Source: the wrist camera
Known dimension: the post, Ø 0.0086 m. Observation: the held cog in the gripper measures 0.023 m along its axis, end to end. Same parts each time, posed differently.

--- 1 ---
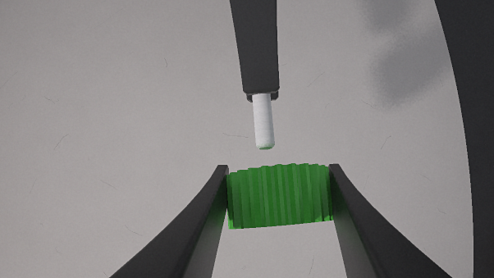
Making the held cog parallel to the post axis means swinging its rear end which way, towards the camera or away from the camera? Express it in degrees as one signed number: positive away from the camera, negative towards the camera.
1
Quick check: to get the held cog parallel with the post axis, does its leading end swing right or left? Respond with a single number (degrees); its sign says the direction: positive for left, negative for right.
0

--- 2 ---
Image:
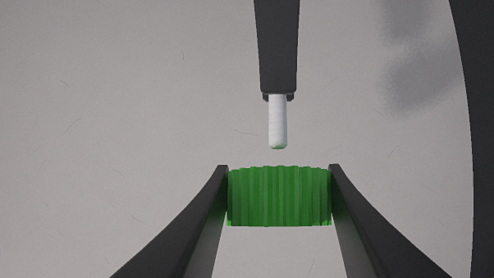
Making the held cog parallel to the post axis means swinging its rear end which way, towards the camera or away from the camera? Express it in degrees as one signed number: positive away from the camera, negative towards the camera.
0
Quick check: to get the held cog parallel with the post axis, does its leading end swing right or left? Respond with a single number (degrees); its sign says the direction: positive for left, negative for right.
0

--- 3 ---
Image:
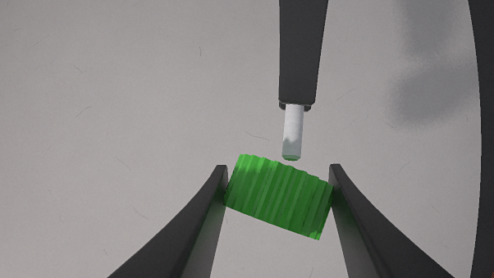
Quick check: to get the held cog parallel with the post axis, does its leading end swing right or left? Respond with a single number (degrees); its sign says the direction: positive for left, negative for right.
15

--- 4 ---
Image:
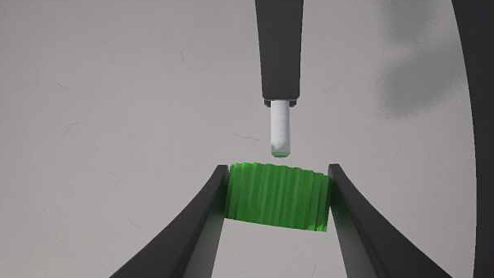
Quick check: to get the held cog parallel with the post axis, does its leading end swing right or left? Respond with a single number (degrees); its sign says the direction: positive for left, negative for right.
8

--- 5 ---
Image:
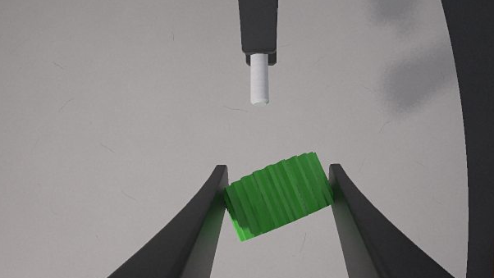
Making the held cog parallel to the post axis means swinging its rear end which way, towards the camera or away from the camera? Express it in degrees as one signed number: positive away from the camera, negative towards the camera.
1
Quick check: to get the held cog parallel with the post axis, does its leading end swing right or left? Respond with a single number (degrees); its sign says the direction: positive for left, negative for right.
-21

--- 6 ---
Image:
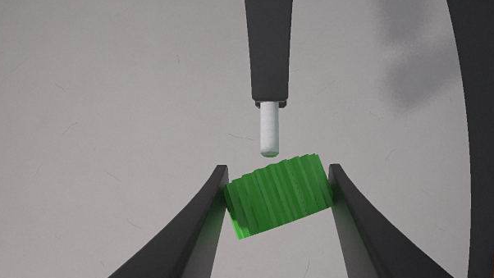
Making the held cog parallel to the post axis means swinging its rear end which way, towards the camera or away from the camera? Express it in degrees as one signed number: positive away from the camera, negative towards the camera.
1
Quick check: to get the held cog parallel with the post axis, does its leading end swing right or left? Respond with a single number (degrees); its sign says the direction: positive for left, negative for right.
-19

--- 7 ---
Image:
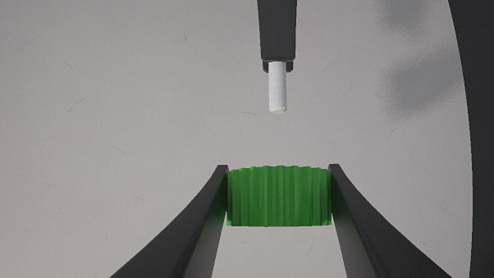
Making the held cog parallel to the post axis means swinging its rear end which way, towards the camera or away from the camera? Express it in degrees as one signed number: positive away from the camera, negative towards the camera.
0
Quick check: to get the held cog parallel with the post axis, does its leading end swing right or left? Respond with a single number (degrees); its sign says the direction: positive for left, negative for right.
0

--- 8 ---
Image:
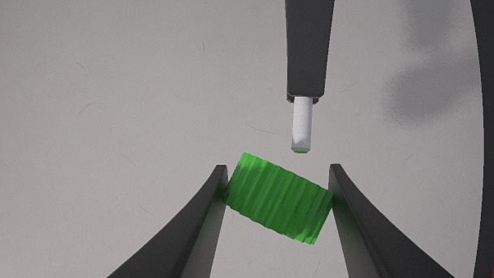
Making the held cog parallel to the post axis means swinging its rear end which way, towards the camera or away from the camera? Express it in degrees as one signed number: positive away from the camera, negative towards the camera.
-3
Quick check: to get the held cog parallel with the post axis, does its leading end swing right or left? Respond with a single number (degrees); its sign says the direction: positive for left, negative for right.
21
